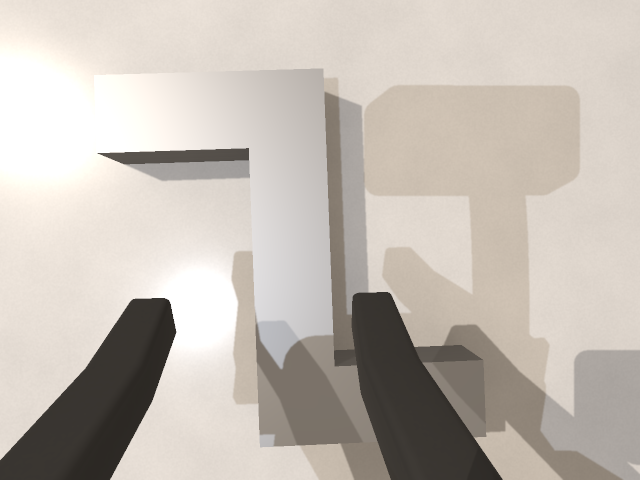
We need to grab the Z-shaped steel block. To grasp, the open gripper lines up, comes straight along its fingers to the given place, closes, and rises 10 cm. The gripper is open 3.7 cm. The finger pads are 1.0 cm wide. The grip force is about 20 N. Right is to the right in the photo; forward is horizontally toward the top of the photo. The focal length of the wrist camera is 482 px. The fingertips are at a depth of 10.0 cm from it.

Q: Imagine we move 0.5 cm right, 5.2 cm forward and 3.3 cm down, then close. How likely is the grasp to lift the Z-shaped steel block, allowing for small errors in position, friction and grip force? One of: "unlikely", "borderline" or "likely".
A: unlikely

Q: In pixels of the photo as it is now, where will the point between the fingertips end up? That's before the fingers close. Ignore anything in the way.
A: [291, 107]

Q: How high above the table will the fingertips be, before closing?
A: 1.8 cm

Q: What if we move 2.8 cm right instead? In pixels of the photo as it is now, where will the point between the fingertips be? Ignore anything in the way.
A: [399, 314]
